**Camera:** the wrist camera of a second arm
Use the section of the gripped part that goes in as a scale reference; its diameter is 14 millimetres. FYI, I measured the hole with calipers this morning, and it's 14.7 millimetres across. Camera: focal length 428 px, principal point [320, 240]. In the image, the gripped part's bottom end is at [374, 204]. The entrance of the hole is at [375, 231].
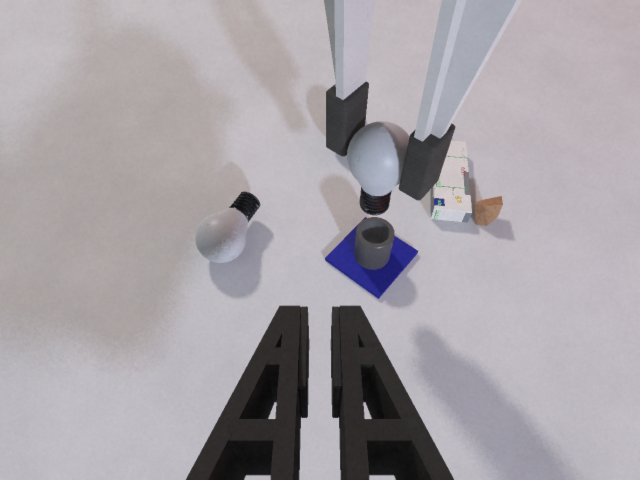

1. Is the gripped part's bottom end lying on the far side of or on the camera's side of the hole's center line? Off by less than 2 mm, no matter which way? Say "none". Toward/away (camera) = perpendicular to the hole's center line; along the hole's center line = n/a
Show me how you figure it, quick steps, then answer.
Lower end at [374, 204], hole at [375, 231]
Gap along the axis ≈ 26.1 mm
Pushed straight in, it lands at [369, 236]
Its miss has a component of 5.4 px towards the camera
Scale that way ≈ 1.59 px/mm
Offset = 5.4 / 1.59 = 3.4 mm
=> camera's side

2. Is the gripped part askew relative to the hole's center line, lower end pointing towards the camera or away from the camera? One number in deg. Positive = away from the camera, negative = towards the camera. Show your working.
If it were straight, the gripped part would be seen about 39° from end-on
It's seen about 40° from end-on
Its tail end leans 40 - 39 = 1° away from the camera, so its lower end points towards the camera
=> -1

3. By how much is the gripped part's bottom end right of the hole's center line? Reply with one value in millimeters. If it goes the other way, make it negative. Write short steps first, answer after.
Lower end at [374, 204], hole at [375, 231]
Gap along the axis ≈ 26.1 mm
Pushed straight in, it lands at [369, 236]
Its miss has a component of 5.2 px left
Scale that way ≈ 1.95 px/mm
Offset = 5.2 / 1.95 = 2.7 mm
=> -2.7

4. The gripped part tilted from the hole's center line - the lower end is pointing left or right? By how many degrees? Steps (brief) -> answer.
Lower end at [374, 204]
30 mm back along its center line: [380, 156]
If it were straight, that would be at [380, 158]
The difference has a component of 0.5 px left
At about 2.48 px/mm, that's 0.5 / 2.48 = 0.2 mm
Its tail end leans asin(0.2 / 30) = 0° that way
=> 0°

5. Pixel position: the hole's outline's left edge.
[361, 229]

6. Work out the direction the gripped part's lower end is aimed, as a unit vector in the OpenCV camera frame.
[0.02, 0.58, 0.82]
